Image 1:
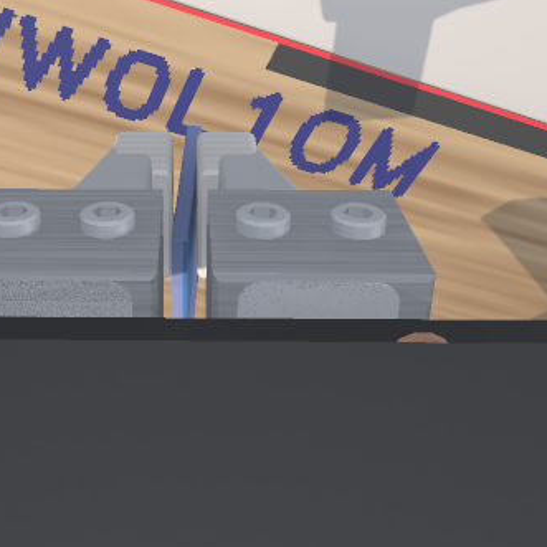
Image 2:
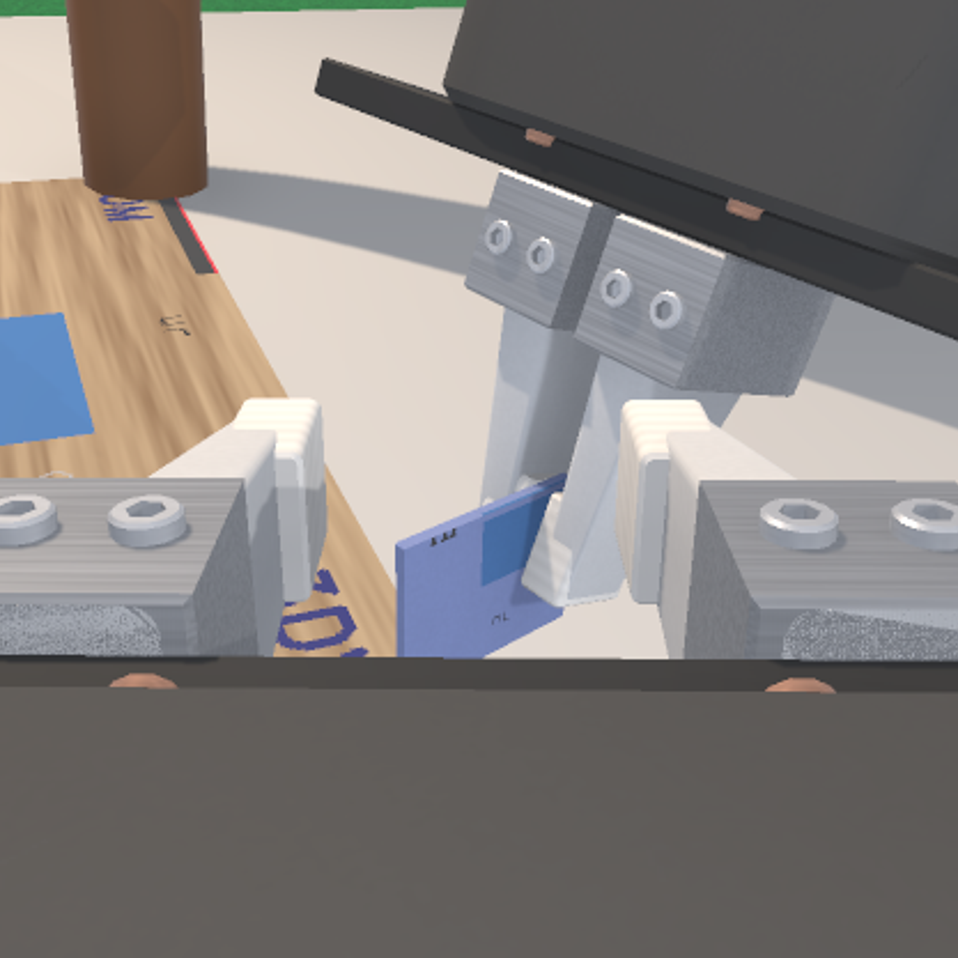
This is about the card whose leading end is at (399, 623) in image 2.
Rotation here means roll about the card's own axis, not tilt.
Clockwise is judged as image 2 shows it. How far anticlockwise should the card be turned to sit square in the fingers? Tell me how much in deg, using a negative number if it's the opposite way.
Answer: -5
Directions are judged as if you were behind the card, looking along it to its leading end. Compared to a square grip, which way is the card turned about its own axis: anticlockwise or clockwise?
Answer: clockwise
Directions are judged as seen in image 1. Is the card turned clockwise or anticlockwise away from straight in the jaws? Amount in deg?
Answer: clockwise, 5 degrees
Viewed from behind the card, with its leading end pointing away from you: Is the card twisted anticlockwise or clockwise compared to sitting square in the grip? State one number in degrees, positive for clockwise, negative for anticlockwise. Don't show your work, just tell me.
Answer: 5
